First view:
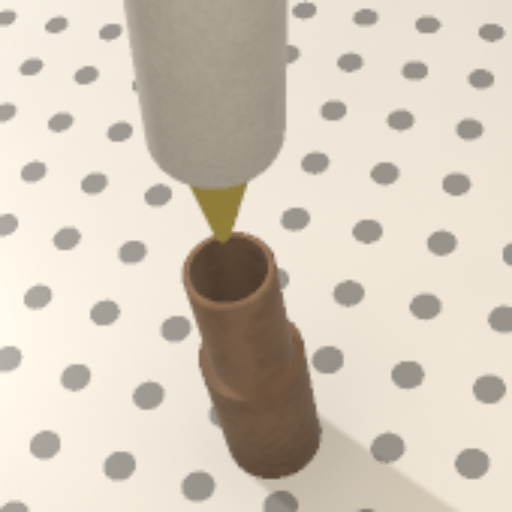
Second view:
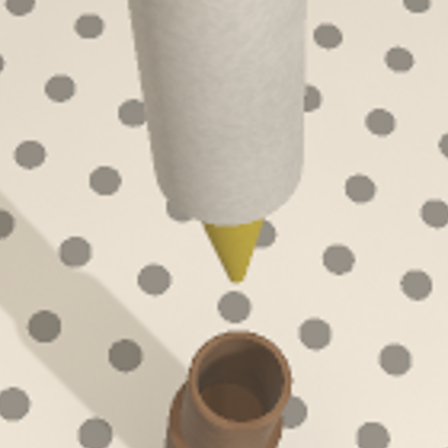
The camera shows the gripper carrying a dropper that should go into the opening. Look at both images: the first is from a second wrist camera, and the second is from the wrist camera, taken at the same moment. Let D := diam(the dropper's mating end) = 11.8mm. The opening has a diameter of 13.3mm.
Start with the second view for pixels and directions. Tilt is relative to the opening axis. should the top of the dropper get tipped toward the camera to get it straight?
yes
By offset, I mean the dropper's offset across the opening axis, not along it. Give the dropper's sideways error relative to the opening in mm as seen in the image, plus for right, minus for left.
-5 mm
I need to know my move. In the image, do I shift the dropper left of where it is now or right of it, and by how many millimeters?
Right of it, 5 mm
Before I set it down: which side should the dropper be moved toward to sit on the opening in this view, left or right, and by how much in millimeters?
Right, 5 millimeters
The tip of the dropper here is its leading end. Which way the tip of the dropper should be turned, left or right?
It should be turned to the left.
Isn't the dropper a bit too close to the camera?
No
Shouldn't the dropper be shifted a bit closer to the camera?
Yes
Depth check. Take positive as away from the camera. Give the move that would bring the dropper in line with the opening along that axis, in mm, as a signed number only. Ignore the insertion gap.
-8
